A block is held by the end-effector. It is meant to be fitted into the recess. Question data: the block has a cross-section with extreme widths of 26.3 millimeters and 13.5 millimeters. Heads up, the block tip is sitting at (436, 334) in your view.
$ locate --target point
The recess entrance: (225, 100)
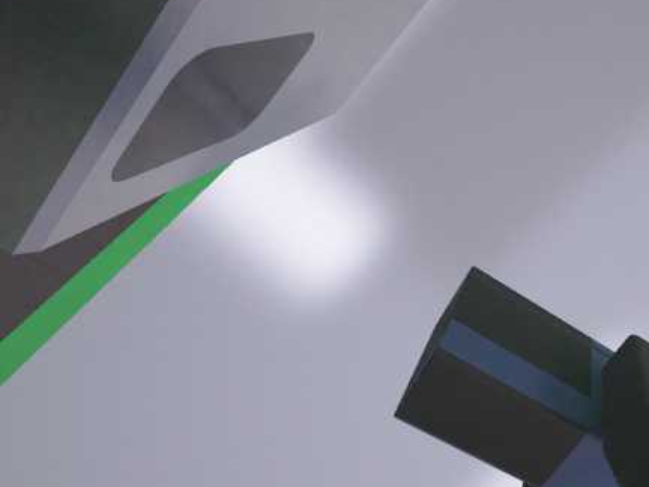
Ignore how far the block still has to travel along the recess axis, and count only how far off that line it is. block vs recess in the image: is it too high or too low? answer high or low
low

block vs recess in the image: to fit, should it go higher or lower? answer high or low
high

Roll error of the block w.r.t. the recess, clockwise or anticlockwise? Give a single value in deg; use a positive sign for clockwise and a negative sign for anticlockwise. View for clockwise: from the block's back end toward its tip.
0.0

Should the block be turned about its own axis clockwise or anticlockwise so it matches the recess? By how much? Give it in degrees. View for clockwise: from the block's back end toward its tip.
0.0°

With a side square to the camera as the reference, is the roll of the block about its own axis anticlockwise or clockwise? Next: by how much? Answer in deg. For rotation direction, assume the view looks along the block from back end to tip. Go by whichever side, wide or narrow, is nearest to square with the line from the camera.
Anticlockwise, 31.7°

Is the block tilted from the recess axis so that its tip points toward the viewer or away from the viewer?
Away

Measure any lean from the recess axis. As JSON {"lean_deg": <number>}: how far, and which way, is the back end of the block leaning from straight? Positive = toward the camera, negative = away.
{"lean_deg": 5.4}

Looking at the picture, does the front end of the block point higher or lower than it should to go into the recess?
lower
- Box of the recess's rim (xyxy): [111, 32, 312, 181]
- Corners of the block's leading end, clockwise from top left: (474, 262), (437, 346), (390, 421), (435, 325)
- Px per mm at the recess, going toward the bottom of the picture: 8.4
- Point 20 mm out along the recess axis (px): (362, 224)
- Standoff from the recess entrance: 36.5 mm
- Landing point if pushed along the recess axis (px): (197, 126)
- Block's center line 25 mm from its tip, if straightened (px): (558, 441)
